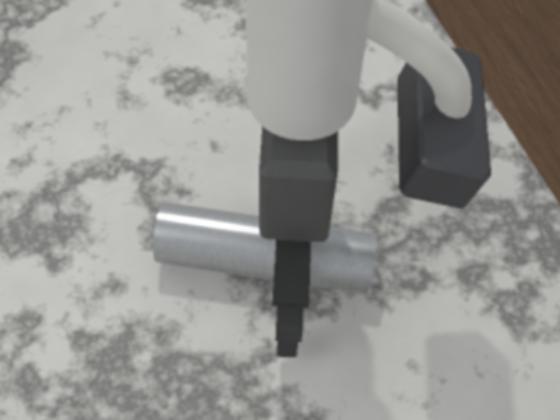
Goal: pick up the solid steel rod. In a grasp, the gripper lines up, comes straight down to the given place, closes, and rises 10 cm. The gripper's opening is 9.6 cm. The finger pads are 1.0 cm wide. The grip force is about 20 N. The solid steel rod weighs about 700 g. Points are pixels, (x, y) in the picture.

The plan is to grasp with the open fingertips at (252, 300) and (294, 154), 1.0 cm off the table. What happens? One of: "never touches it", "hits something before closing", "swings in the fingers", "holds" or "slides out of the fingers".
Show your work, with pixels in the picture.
Way in: clear.
The fingers overlap it by 2.2 cm from their tips.
Width at the pads: 3.2 cm
Once gripped, the pads press on it head-on.
Weight: about 700 g
Center of mass: (265, 247), 0.0 cm horizontally from the middle of where it's gripped
The pads can hold that.
Answer: holds
